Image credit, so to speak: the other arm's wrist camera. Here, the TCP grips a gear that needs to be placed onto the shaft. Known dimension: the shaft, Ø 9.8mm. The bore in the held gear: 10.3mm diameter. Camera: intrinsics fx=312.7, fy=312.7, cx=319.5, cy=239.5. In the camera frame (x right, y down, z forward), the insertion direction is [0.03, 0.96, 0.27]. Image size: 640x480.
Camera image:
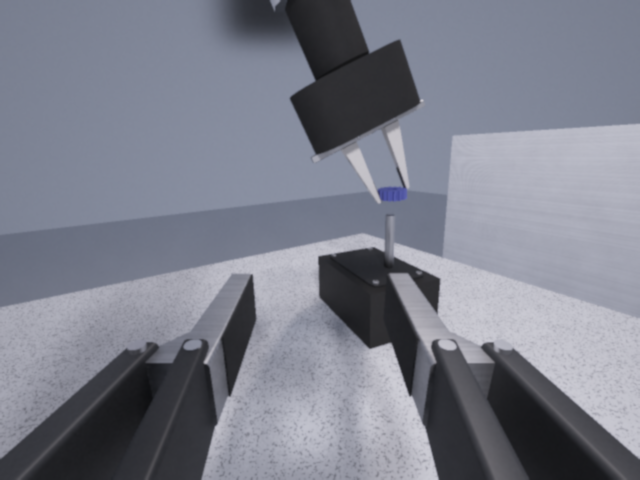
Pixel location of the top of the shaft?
(390,214)
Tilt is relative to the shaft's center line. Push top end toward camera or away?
away
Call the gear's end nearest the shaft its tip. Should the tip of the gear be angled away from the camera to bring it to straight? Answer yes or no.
no
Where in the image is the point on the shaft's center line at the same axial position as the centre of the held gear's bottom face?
(390,198)
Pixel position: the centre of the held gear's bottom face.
(392,198)
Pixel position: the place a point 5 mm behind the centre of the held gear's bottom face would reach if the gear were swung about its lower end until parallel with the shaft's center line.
(392,193)
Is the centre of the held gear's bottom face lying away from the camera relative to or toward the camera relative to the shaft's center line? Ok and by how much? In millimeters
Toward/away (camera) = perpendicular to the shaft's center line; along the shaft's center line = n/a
Unclear from this view: probably between 1.0 mm toward and 20.0 mm away. A closer look or another angle would help.
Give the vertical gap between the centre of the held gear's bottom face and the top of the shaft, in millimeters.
15.6
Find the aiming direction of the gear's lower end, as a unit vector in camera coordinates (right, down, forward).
[0.06, 0.94, 0.33]
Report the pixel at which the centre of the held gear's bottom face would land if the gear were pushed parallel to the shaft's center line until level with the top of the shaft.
(391,213)
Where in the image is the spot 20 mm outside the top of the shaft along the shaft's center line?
(391,194)
